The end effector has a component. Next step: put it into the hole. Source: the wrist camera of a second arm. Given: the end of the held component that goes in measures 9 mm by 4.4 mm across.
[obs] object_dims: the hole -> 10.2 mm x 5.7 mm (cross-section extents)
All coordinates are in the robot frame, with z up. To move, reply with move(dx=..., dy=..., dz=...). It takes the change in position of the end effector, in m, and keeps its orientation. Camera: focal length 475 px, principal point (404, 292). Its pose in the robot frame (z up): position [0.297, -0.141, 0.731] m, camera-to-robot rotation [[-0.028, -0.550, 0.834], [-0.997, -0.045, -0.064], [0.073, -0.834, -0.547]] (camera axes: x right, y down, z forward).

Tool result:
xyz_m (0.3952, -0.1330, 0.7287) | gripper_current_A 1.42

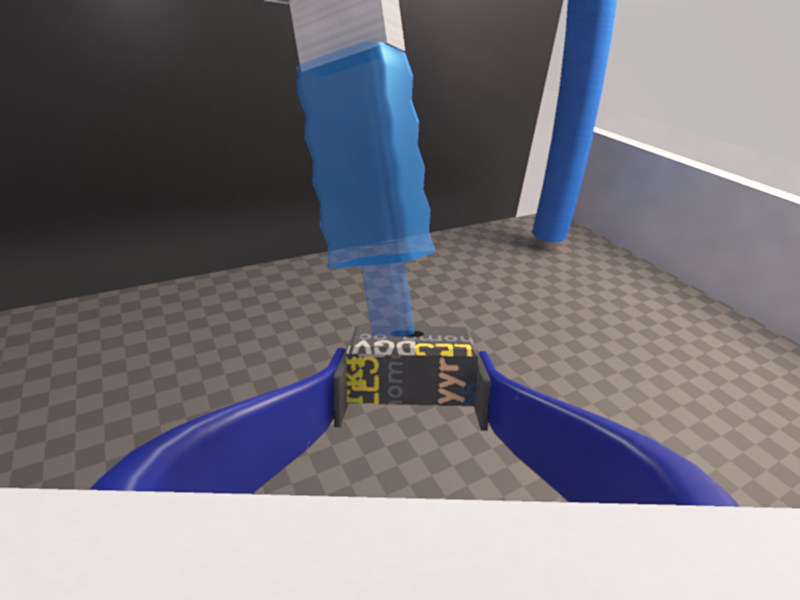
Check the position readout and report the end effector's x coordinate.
0.3952
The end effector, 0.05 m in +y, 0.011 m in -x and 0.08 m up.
move(dx=-0.0110, dy=0.0500, dz=0.0800)
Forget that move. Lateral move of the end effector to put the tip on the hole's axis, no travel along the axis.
move(dx=0.0454, dy=-0.0057, dz=-0.0140)
